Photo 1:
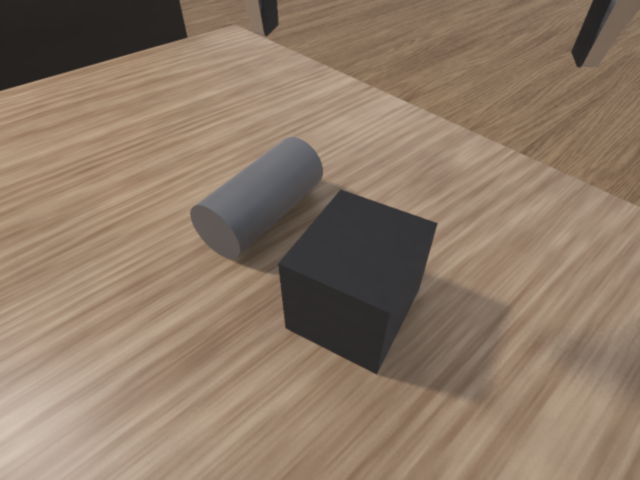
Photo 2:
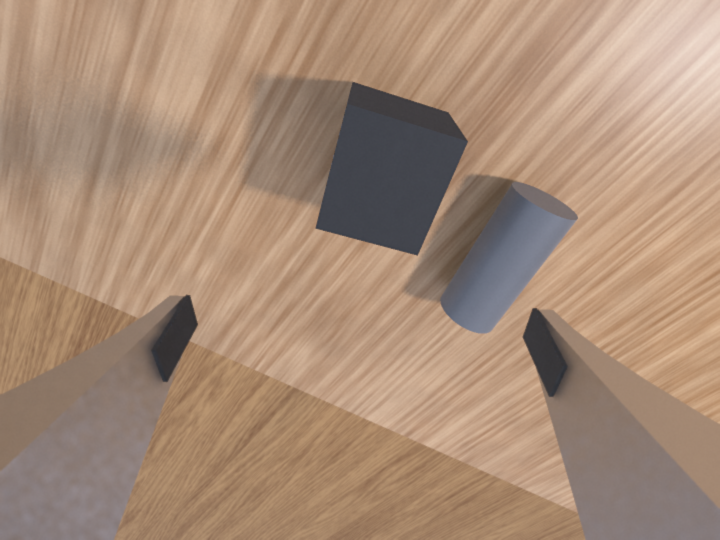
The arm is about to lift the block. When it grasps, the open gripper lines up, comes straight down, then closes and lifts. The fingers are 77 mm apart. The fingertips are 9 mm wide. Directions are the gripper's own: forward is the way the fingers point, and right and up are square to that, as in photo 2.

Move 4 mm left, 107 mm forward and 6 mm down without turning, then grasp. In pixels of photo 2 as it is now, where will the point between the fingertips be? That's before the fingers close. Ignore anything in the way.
[358, 174]

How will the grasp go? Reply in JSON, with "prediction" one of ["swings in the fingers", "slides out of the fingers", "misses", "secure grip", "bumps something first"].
{"prediction": "secure grip"}

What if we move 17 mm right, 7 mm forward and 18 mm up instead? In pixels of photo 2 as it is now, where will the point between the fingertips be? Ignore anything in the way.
[442, 235]

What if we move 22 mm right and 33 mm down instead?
[435, 408]

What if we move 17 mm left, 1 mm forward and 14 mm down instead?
[292, 352]

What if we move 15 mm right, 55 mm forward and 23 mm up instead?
[413, 145]

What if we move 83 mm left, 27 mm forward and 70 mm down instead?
[143, 399]

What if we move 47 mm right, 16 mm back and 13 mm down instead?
[574, 416]

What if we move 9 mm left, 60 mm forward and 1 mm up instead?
[340, 200]
